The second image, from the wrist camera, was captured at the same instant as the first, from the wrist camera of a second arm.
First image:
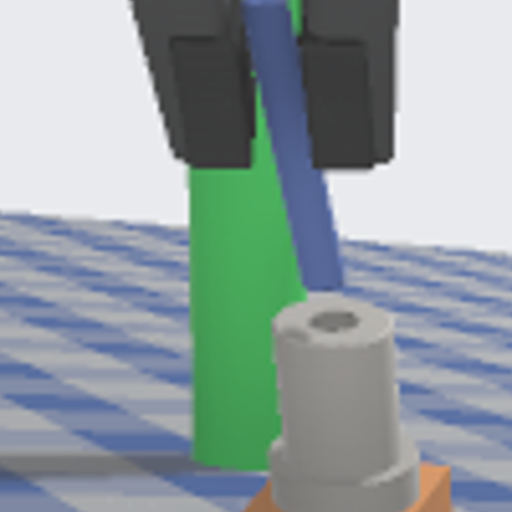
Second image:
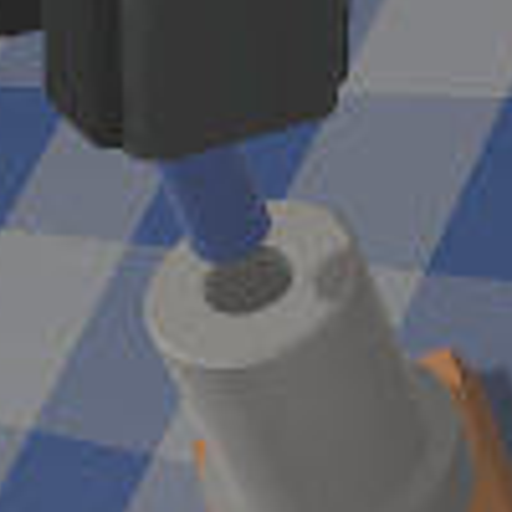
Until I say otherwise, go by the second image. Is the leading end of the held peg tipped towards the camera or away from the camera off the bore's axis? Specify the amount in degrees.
7.0 degrees away
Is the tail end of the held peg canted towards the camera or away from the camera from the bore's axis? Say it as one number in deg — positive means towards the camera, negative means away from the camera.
+7.0
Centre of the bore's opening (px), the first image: (332,320)
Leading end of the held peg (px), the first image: (324,284)
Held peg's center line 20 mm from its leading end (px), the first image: (289,117)
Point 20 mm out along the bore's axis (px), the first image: (319,156)
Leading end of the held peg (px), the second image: (231,233)
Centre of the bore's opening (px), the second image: (249,277)
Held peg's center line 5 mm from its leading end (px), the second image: (209,181)
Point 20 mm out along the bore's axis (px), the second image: (142,42)
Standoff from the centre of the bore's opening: 4.5 mm
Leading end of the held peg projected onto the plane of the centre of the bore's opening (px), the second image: (253,282)
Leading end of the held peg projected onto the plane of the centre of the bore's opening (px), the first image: (327,320)
